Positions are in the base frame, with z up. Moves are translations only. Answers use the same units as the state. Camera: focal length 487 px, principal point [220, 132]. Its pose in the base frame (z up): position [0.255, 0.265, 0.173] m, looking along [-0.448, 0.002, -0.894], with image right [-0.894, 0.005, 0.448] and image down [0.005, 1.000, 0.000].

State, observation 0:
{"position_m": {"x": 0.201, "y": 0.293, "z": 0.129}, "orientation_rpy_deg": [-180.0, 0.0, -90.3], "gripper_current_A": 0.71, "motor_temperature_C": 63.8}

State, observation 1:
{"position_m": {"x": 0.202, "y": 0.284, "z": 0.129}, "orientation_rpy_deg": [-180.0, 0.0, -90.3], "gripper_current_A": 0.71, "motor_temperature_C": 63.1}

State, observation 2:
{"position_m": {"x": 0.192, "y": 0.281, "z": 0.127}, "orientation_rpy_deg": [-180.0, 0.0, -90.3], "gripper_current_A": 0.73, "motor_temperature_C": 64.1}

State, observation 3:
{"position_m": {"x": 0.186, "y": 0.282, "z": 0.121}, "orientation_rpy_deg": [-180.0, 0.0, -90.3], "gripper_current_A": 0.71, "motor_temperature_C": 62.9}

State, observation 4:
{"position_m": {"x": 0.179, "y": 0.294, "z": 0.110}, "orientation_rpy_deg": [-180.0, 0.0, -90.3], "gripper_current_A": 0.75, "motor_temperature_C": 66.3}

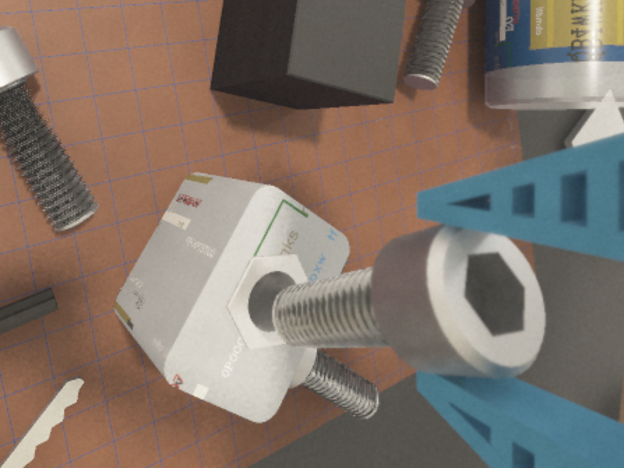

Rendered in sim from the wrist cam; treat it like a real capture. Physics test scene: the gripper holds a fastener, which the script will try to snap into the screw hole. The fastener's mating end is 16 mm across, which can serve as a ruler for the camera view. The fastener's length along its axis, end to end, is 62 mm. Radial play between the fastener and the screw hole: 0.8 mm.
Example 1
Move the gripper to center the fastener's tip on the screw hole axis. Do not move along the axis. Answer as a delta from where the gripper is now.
{"x": -0.001, "y": 0.000, "z": 0.000}
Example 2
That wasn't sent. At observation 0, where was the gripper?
{"x": 0.201, "y": 0.293, "z": 0.129}
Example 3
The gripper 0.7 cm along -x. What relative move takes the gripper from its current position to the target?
{"x": -0.007, "y": 0.000, "z": 0.000}
